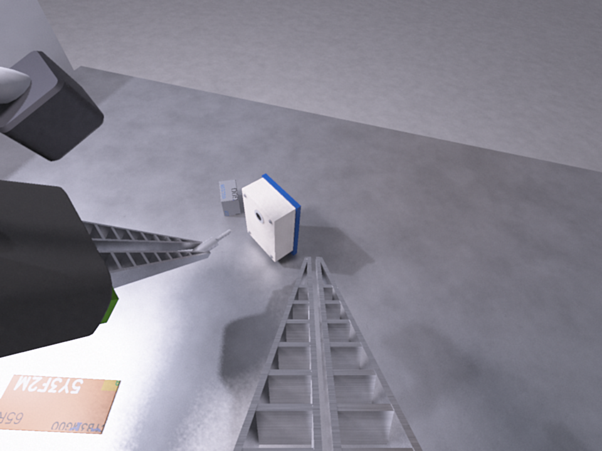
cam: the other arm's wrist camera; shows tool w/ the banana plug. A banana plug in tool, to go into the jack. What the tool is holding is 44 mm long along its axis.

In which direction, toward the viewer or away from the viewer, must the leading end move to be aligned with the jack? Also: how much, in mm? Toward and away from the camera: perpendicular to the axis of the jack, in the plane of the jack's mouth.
Hard to tell from this view: somewhere between 5 mm toward and 8 mm away. A closer look or another angle would help.
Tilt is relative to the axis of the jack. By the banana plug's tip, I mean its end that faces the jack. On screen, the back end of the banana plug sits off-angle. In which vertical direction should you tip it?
Up
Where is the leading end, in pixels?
(230, 230)
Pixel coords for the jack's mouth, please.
(258, 216)
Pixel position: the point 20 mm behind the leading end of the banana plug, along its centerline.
(213, 242)
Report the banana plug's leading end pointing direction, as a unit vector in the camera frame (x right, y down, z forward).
[0.69, -0.52, 0.51]
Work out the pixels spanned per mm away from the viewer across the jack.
0.3
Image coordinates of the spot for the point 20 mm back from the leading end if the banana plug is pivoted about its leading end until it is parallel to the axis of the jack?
(212, 241)
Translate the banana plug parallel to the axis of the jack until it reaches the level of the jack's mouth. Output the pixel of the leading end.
(259, 214)
